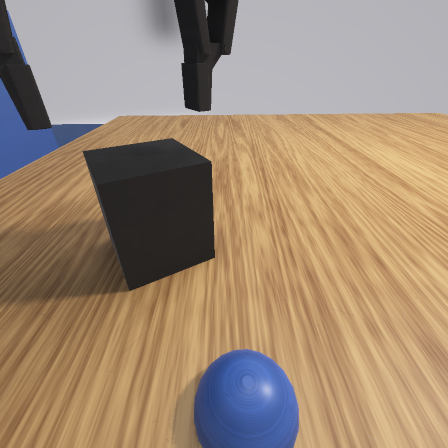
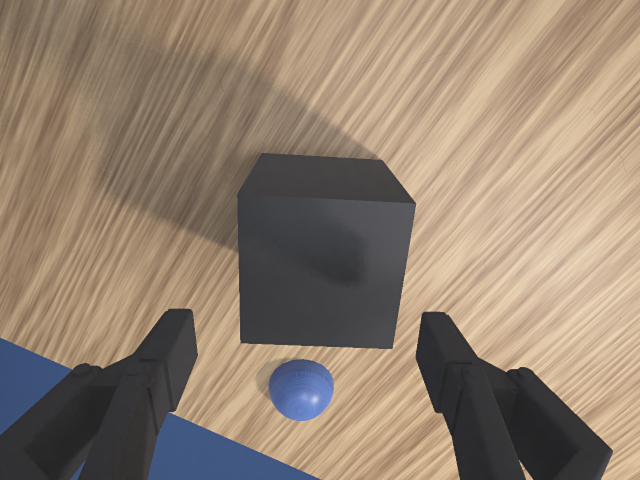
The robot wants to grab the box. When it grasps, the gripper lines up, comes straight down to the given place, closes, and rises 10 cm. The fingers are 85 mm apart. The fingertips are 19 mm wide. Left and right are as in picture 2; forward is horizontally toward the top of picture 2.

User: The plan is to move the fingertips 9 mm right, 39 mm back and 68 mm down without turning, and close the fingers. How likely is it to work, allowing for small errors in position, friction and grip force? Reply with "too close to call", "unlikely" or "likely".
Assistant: unlikely

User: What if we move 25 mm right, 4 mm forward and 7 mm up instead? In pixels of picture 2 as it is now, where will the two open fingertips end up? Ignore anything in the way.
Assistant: (258, 335) and (491, 338)

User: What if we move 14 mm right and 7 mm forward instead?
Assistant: (230, 316) and (455, 319)

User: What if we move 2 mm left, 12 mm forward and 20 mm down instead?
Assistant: (199, 278) and (404, 281)

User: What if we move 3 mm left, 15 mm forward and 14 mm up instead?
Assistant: (170, 322) and (424, 325)

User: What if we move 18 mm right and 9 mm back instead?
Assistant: (245, 352) and (461, 354)
